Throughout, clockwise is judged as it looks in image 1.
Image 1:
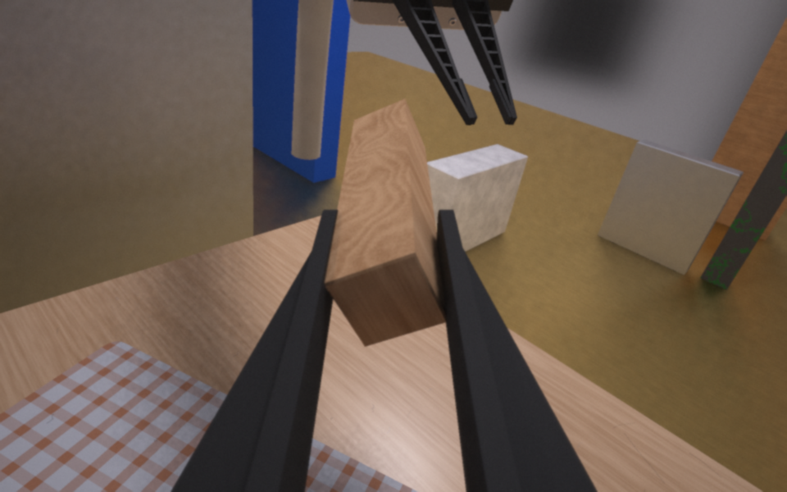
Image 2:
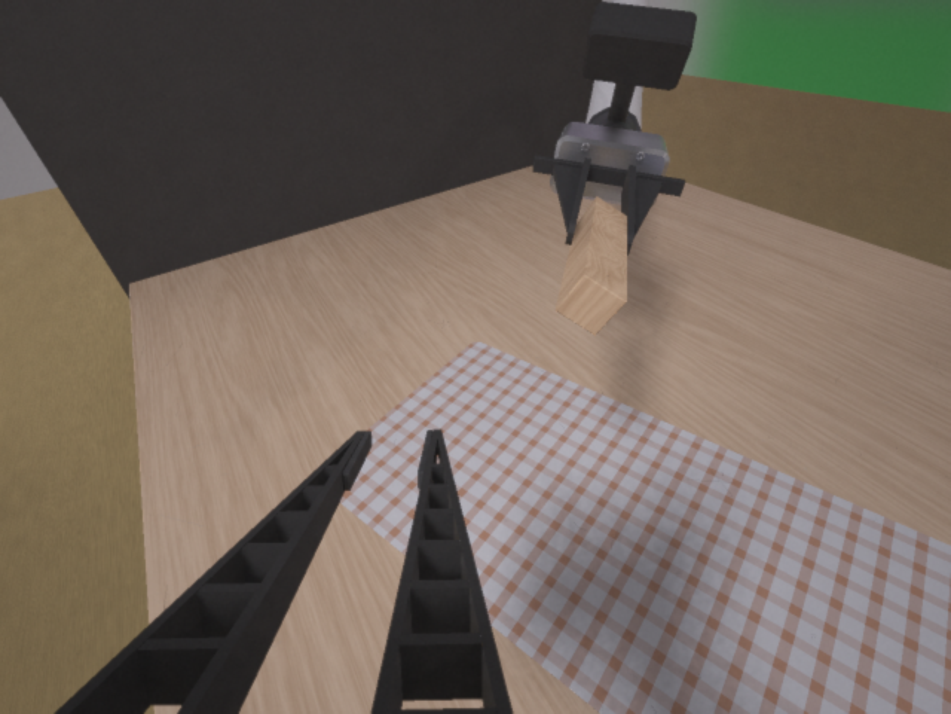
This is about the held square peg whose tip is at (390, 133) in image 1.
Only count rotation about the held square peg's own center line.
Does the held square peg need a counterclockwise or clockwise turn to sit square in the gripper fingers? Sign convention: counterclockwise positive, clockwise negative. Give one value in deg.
-23
